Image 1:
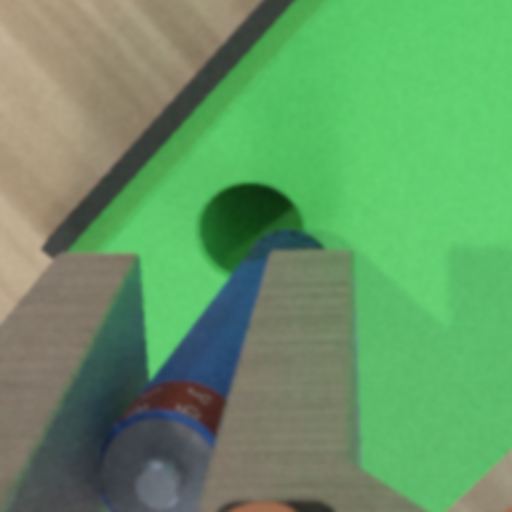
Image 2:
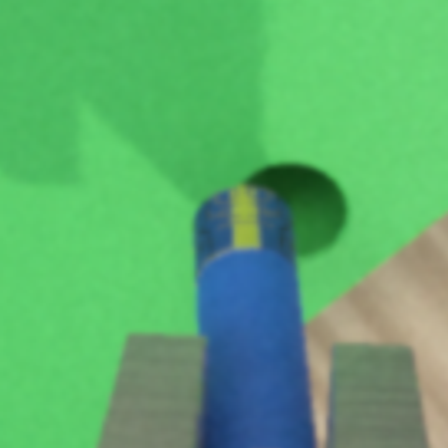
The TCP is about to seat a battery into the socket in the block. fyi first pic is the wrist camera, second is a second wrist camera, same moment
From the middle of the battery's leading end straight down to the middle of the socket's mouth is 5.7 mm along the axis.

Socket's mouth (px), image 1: (251, 233)
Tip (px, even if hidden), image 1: (290, 274)
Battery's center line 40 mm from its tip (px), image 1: (178, 452)
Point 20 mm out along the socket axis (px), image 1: (221, 327)
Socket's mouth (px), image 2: (290, 213)
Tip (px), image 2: (242, 221)
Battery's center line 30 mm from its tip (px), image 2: (259, 438)
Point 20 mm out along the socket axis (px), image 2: (287, 320)
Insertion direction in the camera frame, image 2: [0.02, -0.48, 0.88]
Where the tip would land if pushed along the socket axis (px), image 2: (244, 193)
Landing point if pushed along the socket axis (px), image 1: (296, 249)
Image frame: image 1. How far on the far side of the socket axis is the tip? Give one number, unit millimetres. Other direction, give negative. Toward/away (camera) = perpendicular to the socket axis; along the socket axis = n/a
0.6
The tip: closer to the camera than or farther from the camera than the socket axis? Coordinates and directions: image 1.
Farther
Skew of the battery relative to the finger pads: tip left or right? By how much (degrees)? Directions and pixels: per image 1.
Right, 6°
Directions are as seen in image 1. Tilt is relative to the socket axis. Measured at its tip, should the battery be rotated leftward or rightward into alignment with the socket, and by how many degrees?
Leftward, 8°
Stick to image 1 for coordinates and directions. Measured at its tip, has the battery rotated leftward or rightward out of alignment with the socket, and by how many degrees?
Rightward, 8°
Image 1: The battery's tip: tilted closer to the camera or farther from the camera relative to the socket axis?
Farther
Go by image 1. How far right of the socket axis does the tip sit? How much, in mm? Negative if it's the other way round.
5.5
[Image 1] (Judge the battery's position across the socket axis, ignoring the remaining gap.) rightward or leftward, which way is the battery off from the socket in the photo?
rightward
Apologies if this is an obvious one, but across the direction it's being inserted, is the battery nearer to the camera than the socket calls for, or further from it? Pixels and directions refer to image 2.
nearer
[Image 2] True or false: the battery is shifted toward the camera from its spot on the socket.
True
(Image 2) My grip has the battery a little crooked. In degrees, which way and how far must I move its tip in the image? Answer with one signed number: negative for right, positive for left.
-6°
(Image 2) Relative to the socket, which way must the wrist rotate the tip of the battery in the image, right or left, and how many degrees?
Right, 6 degrees
